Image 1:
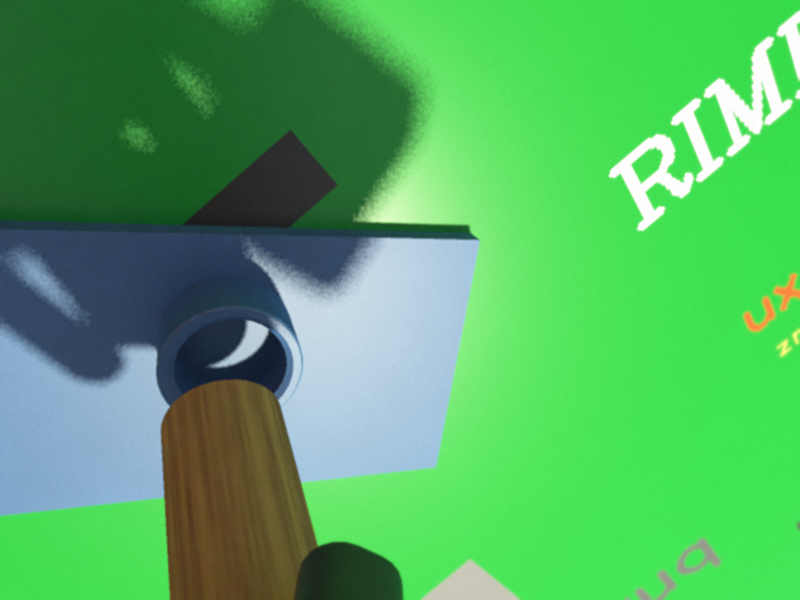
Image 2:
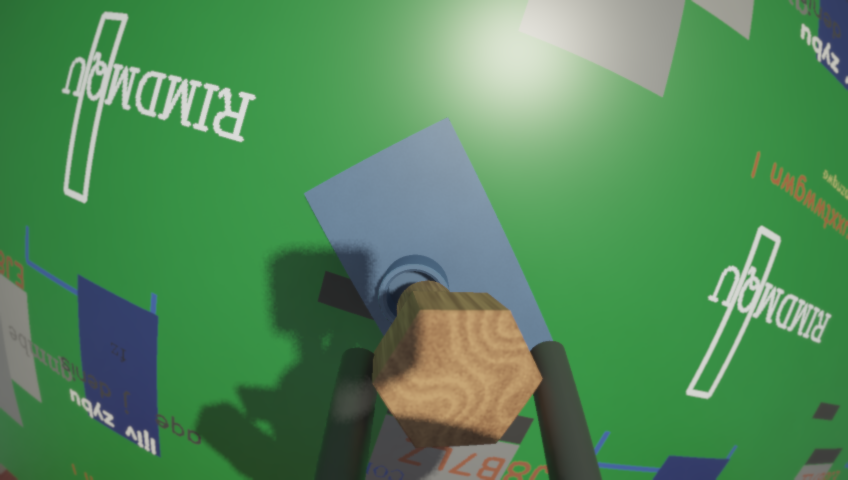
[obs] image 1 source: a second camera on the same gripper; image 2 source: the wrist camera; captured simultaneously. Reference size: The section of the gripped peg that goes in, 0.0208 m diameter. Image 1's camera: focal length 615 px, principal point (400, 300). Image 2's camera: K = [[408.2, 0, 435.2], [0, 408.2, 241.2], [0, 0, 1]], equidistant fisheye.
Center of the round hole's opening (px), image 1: (232, 371)
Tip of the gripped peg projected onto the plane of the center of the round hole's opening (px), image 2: (426, 299)
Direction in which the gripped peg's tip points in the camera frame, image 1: [-0.33, -0.57, 0.75]
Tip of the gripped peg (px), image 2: (426, 309)
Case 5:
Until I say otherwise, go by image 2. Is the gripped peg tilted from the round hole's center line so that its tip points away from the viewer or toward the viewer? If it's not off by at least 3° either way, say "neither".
Away
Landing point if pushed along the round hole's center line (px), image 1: (219, 390)
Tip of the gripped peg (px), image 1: (223, 424)
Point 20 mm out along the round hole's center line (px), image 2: (411, 319)
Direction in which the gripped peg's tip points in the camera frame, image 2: [-0.13, -0.08, 0.99]
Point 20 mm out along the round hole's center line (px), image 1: (241, 435)
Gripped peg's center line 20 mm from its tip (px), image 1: (238, 518)
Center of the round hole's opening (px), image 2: (414, 299)
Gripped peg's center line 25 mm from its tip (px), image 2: (436, 330)
